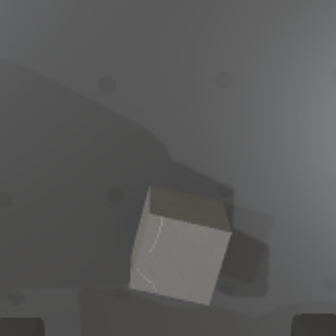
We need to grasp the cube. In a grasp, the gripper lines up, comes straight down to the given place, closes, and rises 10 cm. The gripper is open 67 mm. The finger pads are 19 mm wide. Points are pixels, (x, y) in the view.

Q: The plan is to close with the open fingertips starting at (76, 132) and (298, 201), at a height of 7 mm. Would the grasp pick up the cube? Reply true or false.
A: false
